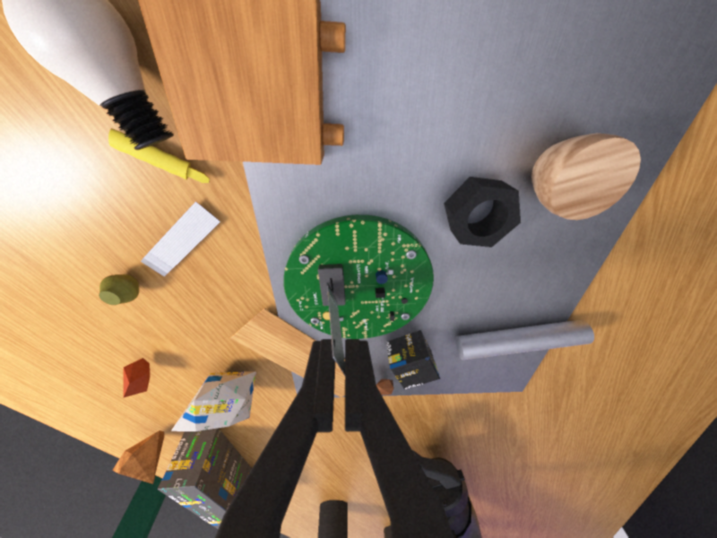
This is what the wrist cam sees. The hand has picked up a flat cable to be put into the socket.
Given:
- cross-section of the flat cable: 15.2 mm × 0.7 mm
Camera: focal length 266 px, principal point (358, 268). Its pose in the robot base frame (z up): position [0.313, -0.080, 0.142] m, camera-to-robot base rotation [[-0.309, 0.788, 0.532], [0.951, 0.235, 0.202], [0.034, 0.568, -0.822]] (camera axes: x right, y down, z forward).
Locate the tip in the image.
(332, 291)
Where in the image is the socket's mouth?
(332, 288)
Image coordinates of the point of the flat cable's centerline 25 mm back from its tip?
(334, 317)
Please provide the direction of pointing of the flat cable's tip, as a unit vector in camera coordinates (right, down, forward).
[-0.15, -0.47, 0.87]
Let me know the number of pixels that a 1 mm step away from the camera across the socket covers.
1.3
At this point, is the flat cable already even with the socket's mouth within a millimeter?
Yes
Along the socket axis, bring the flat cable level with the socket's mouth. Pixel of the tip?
(332, 291)
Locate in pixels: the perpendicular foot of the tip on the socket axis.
(332, 289)
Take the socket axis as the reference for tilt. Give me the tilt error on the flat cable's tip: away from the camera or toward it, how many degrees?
Away from the camera, 7°
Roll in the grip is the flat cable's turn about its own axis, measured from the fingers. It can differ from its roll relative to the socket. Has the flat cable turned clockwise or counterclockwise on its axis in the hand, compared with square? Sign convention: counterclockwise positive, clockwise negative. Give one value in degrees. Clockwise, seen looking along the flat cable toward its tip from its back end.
22
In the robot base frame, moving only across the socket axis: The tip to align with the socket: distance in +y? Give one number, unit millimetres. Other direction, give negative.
0
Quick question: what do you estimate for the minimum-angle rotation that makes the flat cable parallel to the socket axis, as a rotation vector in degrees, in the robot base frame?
[4, 8, 0]
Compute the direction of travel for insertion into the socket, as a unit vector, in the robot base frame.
[0.00, 0.00, -1.00]
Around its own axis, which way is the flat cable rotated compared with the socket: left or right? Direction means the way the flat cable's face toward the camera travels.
Left
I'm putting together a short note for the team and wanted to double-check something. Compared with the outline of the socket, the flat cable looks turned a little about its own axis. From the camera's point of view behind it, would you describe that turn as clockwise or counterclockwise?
Counterclockwise
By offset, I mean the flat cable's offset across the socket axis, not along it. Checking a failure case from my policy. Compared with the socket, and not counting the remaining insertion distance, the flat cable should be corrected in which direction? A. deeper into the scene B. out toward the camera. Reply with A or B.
B
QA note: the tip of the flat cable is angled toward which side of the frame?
Left
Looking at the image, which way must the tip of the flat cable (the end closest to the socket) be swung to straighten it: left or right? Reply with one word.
right
